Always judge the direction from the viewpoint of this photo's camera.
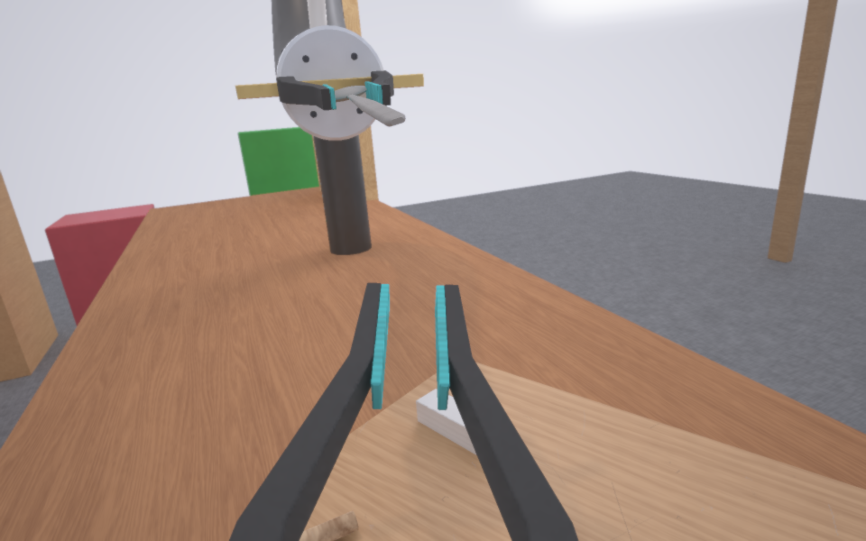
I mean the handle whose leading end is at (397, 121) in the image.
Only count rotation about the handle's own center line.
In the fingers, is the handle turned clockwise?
No
